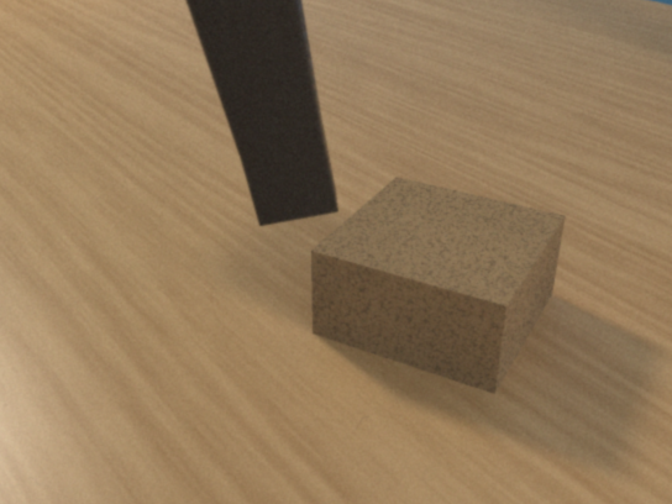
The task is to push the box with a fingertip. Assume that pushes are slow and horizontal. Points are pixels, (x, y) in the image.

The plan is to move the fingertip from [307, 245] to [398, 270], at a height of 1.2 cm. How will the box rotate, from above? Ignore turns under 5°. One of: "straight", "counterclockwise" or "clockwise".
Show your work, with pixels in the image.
In the image, it goes mostly right.
The center of mass is at [440, 274]. Projected to the push's height, it's at [439, 282].
The push's line passes through the center of mass.
Pushing right, through the center of mass, slides it with almost no turn.
Answer: straight
